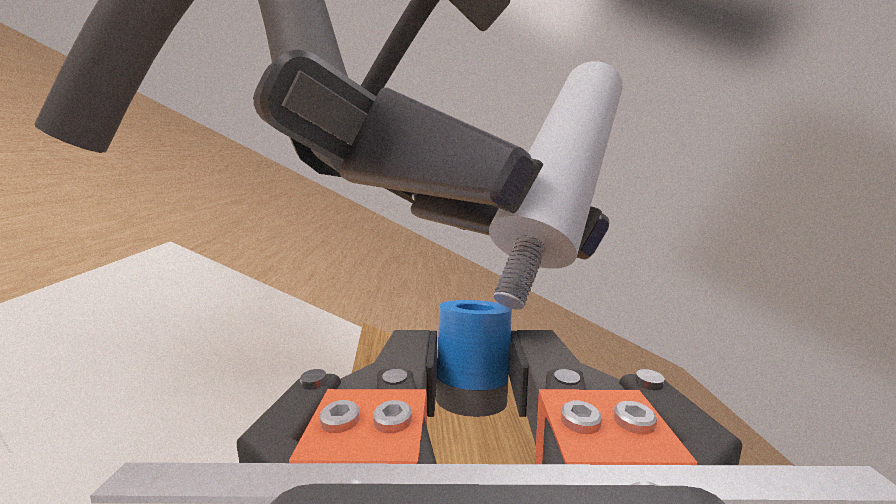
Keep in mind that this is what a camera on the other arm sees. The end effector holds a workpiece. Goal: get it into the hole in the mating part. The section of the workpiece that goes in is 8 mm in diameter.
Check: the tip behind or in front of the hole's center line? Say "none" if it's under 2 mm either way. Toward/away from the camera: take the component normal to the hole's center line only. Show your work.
Tip at (507, 302), hole at (475, 306)
Gap along the axis ≈ 2.5 mm
Pushed straight in, it lands at (507, 312)
Its miss has a component of 4.3 px toward the viewer
Scale that way ≈ 0.79 px/mm
Offset = 4.3 / 0.79 = 5.4 mm
So: In front

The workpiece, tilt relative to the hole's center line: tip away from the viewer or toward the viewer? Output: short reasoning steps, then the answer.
If it were straight, the workpiece would be seen about 80° from end-on
It's seen about 110° from end-on
Its rear end leans 110 - 80 = 30° away from the viewer, so its tip points toward the viewer
So: Toward

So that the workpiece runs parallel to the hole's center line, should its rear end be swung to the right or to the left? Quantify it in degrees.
Left, 19°
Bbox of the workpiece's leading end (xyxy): [492, 293, 523, 310]
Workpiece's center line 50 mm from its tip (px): (568, 149)
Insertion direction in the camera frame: [-0.04, 1.00, 0.05]
